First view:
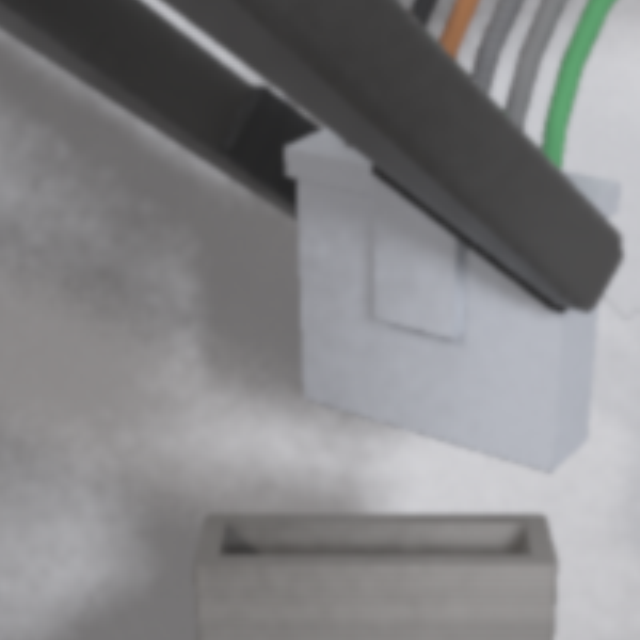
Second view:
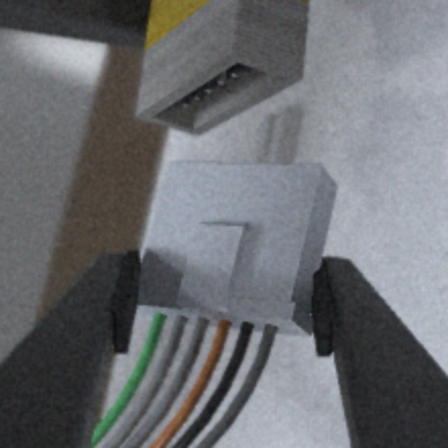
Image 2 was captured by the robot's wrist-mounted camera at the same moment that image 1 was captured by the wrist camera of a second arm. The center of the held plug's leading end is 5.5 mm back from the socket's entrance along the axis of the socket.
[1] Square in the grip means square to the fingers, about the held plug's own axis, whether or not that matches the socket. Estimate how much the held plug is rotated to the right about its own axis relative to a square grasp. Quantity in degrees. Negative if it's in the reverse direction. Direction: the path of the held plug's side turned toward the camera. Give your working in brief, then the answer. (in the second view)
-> Across its leading end, its midline runs from x=180, y=170 to x=330, y=173
Square in the fingers, that would run from x=170, y=153 to x=335, y=190
So it's rolled about 27° to the left
Answer: -27
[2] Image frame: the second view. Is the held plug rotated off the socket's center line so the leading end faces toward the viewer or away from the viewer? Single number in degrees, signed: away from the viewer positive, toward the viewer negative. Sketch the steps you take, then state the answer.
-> Leading end at x=252, y=171
10 mm back along its center line: x=233, y=246
If it were straight, that would be at x=244, y=250
The difference has a component of 1.5 px toward the viewer
At about 2.05 px/mm, that's 1.5 / 2.05 = 0.7 mm
Its back end leans asin(0.7 / 10) = 4° that way, so its leading end points away from the viewer
Answer: 4
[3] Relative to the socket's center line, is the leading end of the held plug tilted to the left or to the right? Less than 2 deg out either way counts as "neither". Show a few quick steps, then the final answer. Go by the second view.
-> Leading end at x=252, y=171
10 mm back along its center line: x=233, y=246
If it were straight, that would be at x=244, y=250
The difference has a component of 11.2 px to the left
At about 8.3 px/mm, that's 11.2 / 8.3 = 1.3 mm
Its back end leans asin(1.3 / 10) = 7° that way, so its leading end points to the right
Answer: right
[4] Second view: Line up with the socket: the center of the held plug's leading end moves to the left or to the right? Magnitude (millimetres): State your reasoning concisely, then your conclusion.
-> Leading end at x=252, y=171, socket at x=213, y=99
Gap along the axis ≈ 5.5 mm
Pushed straight in, it lands at x=256, y=130
Its miss has a component of 46.6 px to the right
Scale that way ≈ 8.29 px/mm
Offset = 46.6 / 8.29 = 5.6 mm
Answer: left, 5.6 mm
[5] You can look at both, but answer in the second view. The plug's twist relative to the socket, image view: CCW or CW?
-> CW
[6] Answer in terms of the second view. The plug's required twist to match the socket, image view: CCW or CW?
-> CCW
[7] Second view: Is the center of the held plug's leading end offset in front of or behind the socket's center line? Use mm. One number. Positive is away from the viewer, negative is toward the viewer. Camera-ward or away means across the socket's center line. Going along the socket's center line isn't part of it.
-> 8.5
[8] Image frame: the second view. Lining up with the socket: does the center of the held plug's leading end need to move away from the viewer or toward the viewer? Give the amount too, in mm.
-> toward, 8.5 mm
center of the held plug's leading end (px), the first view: x=442, y=422
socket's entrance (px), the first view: x=375, y=538
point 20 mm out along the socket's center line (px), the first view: x=375, y=253
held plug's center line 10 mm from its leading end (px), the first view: x=445, y=295
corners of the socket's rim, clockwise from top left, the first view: x=226, y=522, x=524, y=522, x=532, y=555, x=219, y=555
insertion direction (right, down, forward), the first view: [0.00, 0.91, 0.42]
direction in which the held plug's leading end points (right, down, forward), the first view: [0.00, 0.83, 0.56]
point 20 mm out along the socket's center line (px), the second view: x=193, y=265
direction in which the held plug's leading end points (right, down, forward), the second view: [0.23, -0.92, 0.33]
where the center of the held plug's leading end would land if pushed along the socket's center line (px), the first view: x=440, y=492
